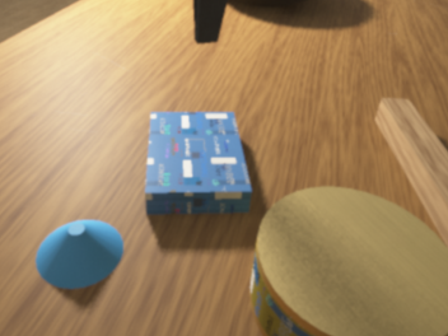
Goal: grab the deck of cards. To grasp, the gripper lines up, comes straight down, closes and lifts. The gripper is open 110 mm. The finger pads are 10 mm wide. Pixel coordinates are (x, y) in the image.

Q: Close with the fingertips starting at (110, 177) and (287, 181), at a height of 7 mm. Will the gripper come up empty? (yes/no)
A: no
